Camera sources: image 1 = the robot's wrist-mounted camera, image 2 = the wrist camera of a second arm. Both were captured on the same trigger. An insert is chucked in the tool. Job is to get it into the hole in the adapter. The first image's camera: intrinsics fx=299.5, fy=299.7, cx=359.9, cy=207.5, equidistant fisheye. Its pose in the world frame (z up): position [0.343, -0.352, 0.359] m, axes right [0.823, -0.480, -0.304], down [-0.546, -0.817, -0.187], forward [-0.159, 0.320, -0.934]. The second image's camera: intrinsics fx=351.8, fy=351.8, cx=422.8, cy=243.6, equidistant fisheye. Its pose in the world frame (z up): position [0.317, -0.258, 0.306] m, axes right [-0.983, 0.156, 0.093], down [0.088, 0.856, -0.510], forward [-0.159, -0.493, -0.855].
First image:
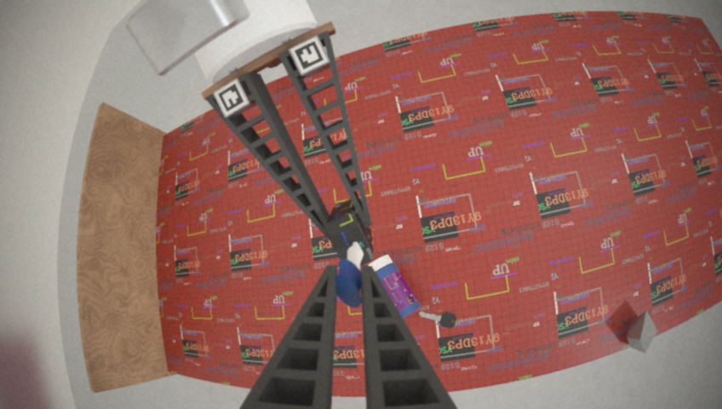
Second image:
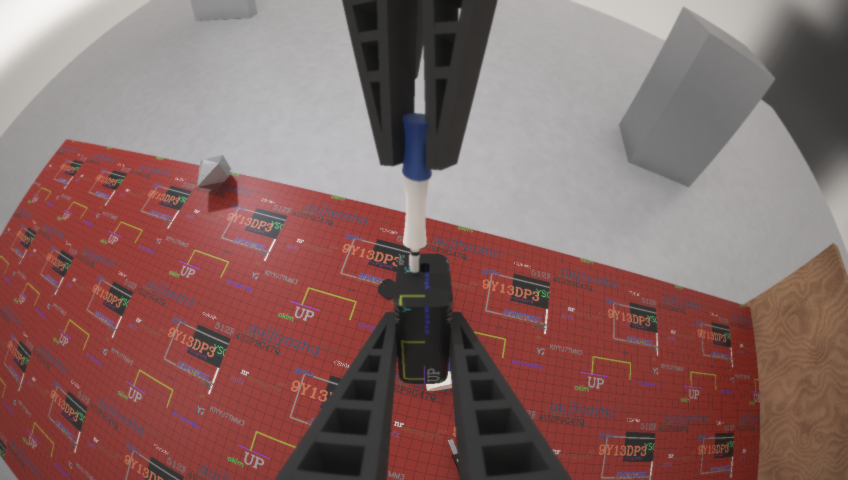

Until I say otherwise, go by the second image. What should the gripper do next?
Swing the insert's back end 2° to the left, pivoting on its leading end. Turn it 6° clockwise, as seen from its back end. Shift the insert 3.9 mm to the right and 2.0 mm away from the viewer. Then push it straight in.

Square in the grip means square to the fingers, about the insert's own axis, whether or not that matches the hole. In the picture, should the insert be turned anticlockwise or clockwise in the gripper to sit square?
clockwise
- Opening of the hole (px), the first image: [352, 250]
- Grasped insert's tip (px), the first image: [356, 246]
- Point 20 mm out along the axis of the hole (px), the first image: [350, 265]
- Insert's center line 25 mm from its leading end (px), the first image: [353, 264]
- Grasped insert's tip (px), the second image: [414, 267]
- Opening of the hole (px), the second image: [424, 267]
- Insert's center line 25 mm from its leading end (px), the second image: [415, 205]
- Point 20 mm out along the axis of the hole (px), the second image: [424, 218]
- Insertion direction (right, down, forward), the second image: [0.00, 0.87, 0.48]
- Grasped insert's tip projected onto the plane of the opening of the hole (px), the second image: [414, 270]
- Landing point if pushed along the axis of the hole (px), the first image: [356, 245]

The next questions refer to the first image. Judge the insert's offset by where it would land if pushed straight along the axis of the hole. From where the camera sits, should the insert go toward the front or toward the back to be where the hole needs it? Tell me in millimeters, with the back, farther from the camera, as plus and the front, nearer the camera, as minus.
+3.7 mm

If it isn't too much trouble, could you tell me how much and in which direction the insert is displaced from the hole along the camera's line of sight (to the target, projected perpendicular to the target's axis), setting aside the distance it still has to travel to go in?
3.7 mm toward the camera
